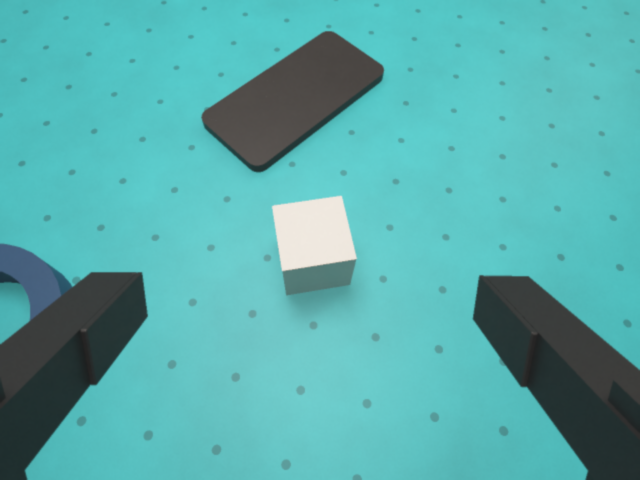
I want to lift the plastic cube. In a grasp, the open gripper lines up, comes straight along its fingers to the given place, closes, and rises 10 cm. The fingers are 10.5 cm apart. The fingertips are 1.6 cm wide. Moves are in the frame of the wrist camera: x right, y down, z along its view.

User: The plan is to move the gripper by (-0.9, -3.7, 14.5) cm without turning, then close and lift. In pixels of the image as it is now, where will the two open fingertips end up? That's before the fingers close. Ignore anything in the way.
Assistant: (222, 209) and (382, 211)

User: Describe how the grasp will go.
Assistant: It's held firmly, and lifts cleanly.

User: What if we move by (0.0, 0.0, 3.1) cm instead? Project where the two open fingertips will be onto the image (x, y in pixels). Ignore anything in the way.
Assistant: (178, 284) and (446, 286)

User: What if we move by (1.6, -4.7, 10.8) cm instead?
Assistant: (250, 186) and (434, 189)
